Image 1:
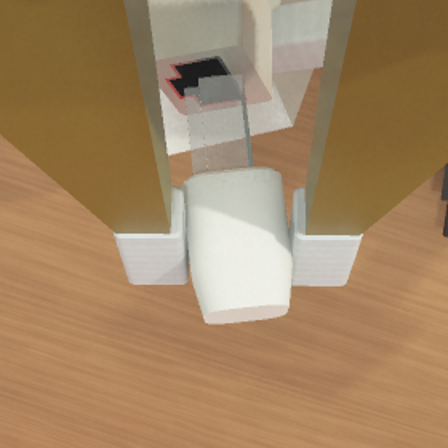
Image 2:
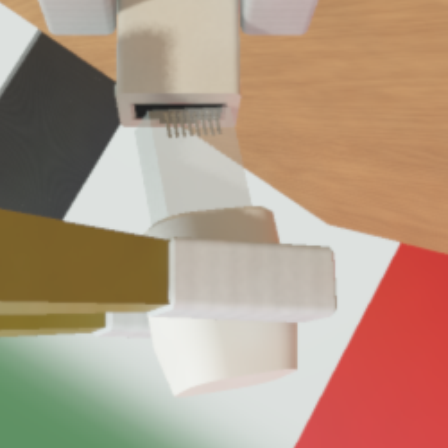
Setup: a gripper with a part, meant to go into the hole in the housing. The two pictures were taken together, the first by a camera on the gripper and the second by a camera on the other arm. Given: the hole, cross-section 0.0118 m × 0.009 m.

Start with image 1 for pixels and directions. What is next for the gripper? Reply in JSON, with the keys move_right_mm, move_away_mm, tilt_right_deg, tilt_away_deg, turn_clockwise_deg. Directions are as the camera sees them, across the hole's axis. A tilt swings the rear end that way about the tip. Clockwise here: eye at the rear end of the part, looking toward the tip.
{"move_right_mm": -1.7, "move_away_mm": 0.2, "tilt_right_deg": -7, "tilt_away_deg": -9, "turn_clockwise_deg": -19}

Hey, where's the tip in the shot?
(220, 90)

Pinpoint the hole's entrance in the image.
(209, 82)

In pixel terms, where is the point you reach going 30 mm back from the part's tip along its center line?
(242, 282)

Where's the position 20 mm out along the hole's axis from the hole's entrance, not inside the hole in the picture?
(207, 202)

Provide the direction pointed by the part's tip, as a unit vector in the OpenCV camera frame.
[-0.11, -0.98, 0.14]

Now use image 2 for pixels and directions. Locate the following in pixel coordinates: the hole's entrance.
(178, 111)

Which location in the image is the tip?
(181, 117)

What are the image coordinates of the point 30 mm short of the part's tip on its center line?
(227, 342)

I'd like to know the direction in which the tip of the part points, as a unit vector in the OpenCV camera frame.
[-0.19, -0.90, 0.39]

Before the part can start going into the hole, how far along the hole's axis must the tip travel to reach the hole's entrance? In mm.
1.4 mm

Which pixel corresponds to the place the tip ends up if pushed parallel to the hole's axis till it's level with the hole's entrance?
(181, 107)

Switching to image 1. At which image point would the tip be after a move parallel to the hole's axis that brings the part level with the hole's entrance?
(220, 82)

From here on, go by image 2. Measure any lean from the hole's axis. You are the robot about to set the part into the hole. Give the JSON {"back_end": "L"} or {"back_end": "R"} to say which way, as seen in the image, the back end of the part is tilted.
{"back_end": "R"}

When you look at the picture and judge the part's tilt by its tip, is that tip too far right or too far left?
The tip is too far left.
